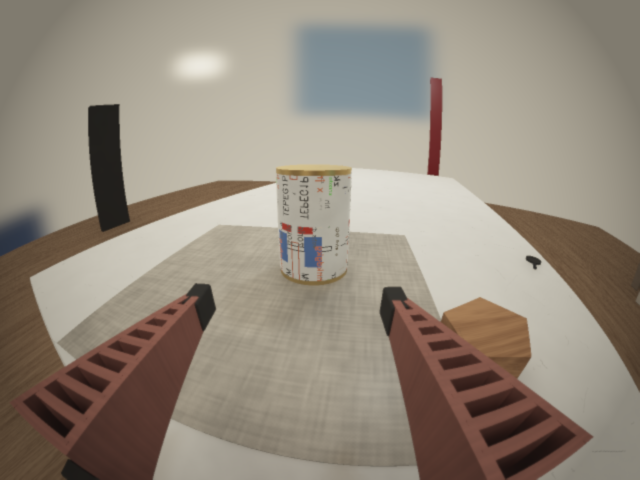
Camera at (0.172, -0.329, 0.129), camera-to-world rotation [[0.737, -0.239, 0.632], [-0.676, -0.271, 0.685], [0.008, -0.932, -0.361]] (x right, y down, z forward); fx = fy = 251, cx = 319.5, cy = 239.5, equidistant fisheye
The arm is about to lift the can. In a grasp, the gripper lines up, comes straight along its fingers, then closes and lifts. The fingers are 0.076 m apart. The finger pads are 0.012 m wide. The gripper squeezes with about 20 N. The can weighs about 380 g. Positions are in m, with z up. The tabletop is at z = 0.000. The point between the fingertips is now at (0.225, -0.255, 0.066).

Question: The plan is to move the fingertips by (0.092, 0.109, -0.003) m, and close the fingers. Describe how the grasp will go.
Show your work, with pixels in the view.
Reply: Open fingertips: (264, 216) and (342, 217)
Their height above the table: 0.063 m
Way in: a finger hits the can at (343, 213).
Answer: A finger hits the can on the way in.
